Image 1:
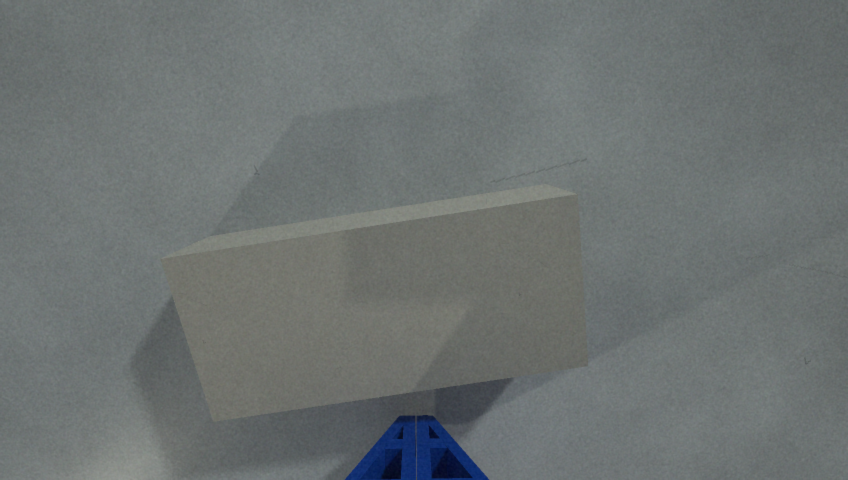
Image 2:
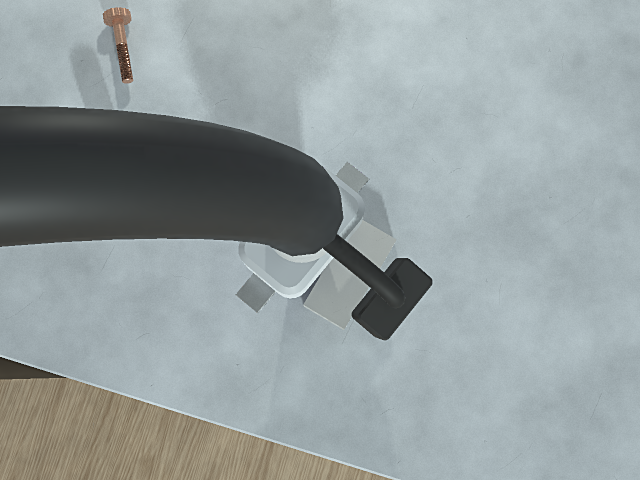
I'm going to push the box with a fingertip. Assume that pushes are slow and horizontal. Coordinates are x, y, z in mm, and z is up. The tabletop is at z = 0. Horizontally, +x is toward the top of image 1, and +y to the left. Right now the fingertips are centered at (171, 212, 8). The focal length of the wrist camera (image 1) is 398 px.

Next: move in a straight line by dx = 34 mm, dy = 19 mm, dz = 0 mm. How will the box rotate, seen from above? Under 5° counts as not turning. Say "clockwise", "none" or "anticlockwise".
clockwise
